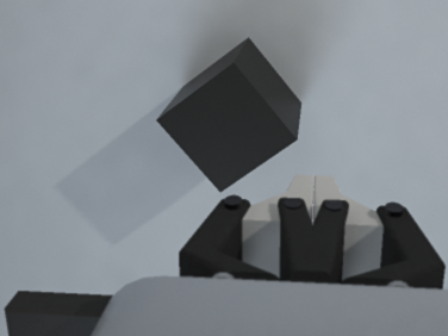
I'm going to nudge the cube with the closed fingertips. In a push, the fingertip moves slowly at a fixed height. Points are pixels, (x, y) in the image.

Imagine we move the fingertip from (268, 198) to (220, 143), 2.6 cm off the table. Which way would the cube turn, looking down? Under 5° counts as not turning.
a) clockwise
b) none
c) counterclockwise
a
